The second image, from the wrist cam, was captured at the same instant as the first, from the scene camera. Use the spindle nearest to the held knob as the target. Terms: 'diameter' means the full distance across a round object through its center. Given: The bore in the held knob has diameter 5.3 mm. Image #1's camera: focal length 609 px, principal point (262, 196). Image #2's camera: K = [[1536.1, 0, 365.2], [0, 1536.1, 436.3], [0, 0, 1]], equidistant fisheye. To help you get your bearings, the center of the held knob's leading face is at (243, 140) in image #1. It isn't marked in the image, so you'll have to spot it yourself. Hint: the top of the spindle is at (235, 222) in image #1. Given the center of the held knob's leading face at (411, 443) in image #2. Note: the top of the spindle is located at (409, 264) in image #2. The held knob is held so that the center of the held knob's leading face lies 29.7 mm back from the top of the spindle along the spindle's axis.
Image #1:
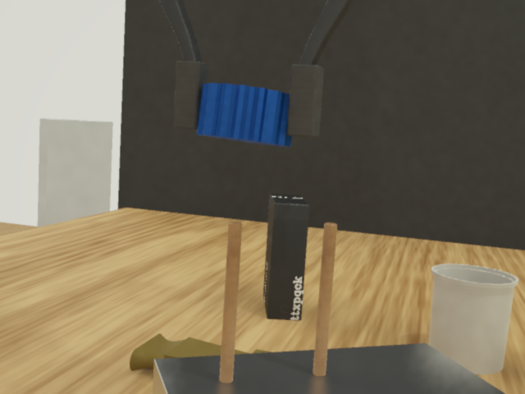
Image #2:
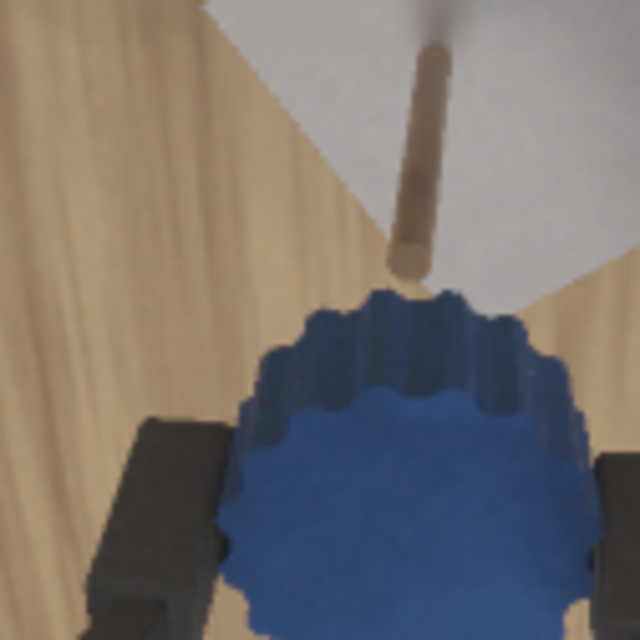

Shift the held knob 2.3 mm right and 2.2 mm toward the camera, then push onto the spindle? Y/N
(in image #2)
No. That move goes the wrong way. Swing the held knob's rear end 3° left and 4° away from the camera, pivoting on its leading end. Move the held knob 2.3 mm left and 2.2 mm toward the camera. Then push it straight on.
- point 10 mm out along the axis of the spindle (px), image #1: (237, 195)
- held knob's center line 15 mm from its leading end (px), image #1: (249, 98)
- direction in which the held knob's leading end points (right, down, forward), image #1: [-0.13, 0.99, 0.06]
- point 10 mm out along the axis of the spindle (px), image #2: (403, 312)
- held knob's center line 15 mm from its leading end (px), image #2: (409, 537)
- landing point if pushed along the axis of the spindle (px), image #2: (427, 284)
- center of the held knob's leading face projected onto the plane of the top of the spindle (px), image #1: (238, 223)

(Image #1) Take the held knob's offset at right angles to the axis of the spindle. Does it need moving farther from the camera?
Yes.

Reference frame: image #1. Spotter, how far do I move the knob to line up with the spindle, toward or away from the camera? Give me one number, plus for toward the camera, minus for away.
-3.0 mm
